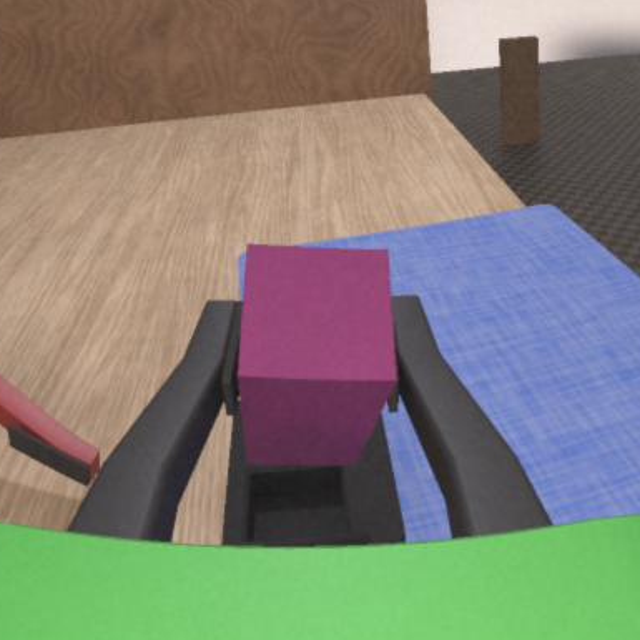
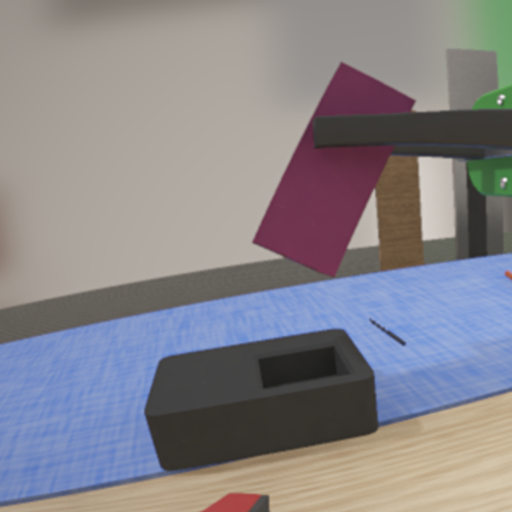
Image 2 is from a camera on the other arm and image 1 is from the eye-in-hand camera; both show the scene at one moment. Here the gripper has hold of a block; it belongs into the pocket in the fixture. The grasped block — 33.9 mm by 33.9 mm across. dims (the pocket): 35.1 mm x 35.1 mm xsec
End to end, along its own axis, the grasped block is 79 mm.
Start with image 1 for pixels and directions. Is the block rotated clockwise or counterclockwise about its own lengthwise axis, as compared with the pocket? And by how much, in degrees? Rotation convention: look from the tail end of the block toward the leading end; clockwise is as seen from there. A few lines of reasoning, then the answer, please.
Across its leading end, its midline runs from [249, 414] to [353, 417]
Matched to the pocket, that would run from [249, 416] to [352, 414]
So it's rolled about 3° clockwise
Final answer: 3 deg clockwise
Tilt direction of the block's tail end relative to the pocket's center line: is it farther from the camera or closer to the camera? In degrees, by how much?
32 deg closer
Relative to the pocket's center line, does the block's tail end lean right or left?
right
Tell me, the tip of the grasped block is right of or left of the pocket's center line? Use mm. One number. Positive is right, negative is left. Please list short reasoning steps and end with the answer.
Leading end at [301, 416], pocket at [295, 499]
Gap along the axis ≈ 42.7 mm
Pushed straight in, it lands at [316, 500]
Its miss has a component of 20.5 px right
Scale that way ≈ 2.75 px/mm
Offset = 20.5 / 2.75 = 7.5 mm
Final answer: 7.5
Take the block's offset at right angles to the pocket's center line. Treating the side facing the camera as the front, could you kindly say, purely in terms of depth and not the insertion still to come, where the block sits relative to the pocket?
In front of it
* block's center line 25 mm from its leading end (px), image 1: [305, 390]
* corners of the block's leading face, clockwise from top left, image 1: [251, 367], [351, 370], [354, 465], [247, 463]
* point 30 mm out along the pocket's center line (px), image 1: [283, 442]
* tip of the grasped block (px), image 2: [289, 259]
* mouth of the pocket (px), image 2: [301, 363]
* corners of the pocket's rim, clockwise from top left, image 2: [257, 355], [333, 342], [351, 372], [262, 387]
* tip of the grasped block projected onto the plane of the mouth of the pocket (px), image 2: [301, 356]
